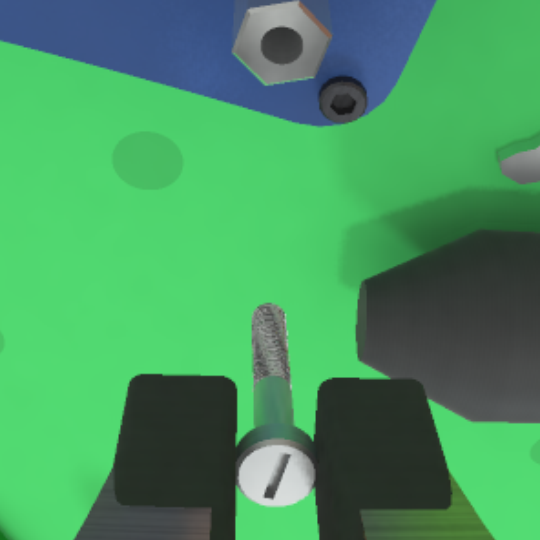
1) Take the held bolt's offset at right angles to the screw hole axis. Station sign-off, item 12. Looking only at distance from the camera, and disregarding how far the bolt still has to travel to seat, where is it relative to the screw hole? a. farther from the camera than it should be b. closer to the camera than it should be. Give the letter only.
a
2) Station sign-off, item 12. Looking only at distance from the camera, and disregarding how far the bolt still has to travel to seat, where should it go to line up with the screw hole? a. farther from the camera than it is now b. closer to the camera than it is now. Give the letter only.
b
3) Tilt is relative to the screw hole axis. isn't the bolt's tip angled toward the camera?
no
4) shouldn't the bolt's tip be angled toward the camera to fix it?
yes
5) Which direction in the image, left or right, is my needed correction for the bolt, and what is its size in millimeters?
Right, 1.6 mm
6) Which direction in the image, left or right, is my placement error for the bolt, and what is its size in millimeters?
Left, 1.6 mm
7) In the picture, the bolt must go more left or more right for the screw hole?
More right
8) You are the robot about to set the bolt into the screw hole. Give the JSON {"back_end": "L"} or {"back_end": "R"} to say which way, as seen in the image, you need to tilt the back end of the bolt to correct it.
{"back_end": "L"}
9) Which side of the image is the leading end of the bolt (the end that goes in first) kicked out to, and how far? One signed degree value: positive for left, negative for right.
2°
